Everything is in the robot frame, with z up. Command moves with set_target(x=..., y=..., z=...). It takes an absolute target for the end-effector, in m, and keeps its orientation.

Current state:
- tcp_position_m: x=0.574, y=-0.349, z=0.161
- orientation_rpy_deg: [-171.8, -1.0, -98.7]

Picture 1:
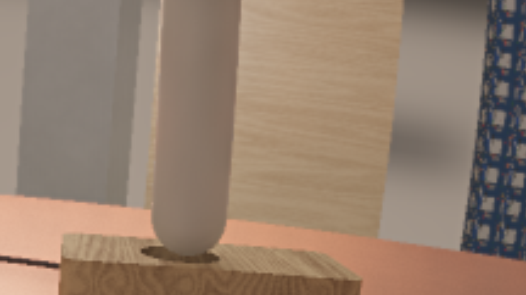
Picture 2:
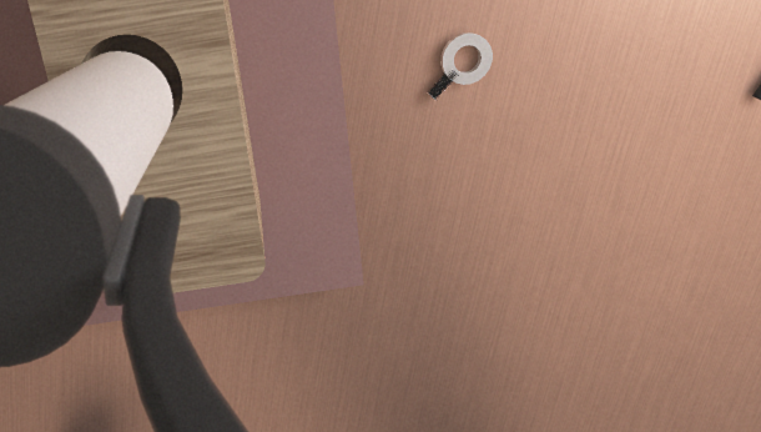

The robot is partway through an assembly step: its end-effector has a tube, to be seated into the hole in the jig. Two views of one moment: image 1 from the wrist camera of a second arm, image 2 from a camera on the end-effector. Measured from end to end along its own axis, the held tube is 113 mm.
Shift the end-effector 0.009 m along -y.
set_target(x=0.574, y=-0.358, z=0.161)
